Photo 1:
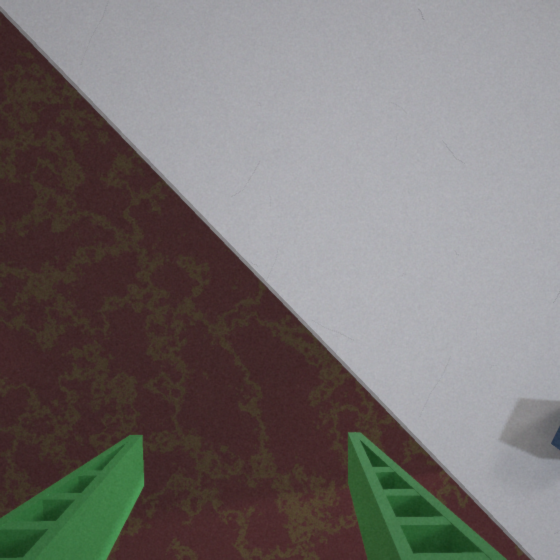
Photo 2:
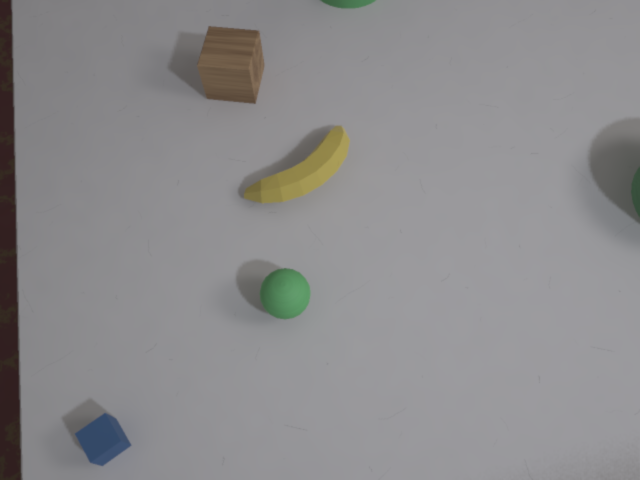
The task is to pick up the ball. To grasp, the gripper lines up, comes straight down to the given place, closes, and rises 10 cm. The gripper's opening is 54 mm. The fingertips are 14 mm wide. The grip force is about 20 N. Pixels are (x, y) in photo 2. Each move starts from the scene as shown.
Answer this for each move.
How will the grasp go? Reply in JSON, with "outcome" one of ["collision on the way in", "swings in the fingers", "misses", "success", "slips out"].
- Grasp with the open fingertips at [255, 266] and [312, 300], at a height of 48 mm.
{"outcome": "misses"}
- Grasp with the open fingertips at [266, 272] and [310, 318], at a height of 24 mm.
{"outcome": "success"}
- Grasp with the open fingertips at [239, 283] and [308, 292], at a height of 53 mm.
{"outcome": "misses"}
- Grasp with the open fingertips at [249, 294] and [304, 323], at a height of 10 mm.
{"outcome": "success"}
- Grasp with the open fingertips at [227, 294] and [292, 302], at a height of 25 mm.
{"outcome": "collision on the way in"}
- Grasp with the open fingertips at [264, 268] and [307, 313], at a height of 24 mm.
{"outcome": "success"}
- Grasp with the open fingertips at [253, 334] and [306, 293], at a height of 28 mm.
{"outcome": "collision on the way in"}
